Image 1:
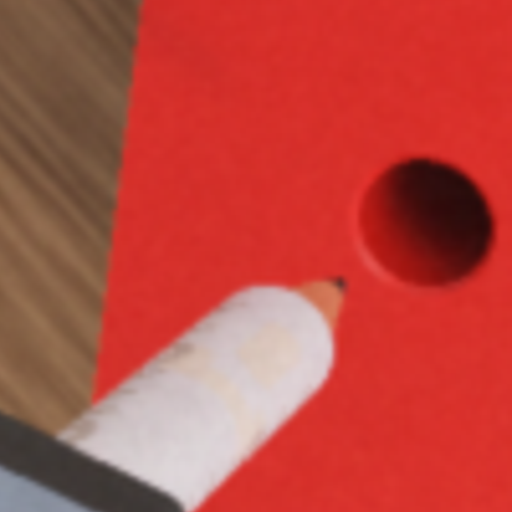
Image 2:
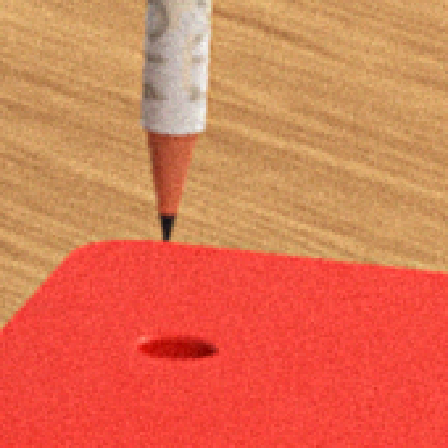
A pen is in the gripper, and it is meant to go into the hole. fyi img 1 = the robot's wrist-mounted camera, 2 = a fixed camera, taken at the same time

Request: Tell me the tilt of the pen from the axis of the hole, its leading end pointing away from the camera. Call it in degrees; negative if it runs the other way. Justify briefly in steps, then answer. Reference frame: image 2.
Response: If it were straight, the pen would be seen about 74° from end-on
It's seen about 73° from end-on
Its tail end leans 74 - 73 = 1° towards the camera, so its leading end points away from the camera
Final answer: 1

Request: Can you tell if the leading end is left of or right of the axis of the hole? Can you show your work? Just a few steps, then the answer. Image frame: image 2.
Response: Leading end at (166, 241), hole at (176, 346)
Gap along the axis ≈ 13.8 mm
Pushed straight in, it lands at (160, 347)
Its miss has a component of 15.6 px left
Scale that way ≈ 8.06 px/mm
Offset = 15.6 / 8.06 = 1.9 mm
Final answer: Left
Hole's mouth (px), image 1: (423, 225)
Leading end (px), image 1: (341, 282)
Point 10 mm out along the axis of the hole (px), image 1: (384, 258)
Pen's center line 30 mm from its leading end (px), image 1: (185, 421)
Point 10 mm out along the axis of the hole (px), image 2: (180, 270)
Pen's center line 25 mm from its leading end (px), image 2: (176, 44)
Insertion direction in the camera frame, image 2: [-0.03, 0.96, 0.27]
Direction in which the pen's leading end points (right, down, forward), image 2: [-0.02, 0.96, 0.28]
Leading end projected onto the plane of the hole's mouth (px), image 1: (397, 234)

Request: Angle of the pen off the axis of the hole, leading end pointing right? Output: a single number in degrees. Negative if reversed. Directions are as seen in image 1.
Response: 0
